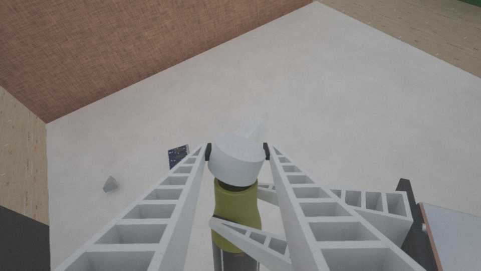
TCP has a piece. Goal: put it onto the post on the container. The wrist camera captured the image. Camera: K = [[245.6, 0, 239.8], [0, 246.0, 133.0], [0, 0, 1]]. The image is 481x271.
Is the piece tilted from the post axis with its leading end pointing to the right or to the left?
left
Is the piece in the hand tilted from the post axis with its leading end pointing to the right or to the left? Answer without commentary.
left
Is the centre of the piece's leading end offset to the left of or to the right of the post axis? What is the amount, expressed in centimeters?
left, 0.2 cm
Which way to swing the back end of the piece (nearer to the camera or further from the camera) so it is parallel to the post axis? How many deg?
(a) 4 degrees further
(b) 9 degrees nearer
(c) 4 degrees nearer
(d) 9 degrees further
c
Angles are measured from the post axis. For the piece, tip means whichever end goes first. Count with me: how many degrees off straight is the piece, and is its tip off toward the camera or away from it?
4 degrees, toward the camera.
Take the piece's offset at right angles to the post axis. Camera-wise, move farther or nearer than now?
Nearer
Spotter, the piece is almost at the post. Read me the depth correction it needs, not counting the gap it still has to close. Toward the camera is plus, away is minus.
+3 mm
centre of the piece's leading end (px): (232, 170)
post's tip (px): (235, 179)
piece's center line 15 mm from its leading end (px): (239, 149)
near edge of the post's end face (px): (236, 194)
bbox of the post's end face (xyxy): [214, 166, 257, 194]
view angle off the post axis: 51 degrees
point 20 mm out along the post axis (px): (235, 152)
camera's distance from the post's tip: 15.4 cm
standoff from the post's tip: 0.5 cm
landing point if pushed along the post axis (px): (232, 176)
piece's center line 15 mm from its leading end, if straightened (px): (231, 149)
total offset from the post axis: 0.4 cm
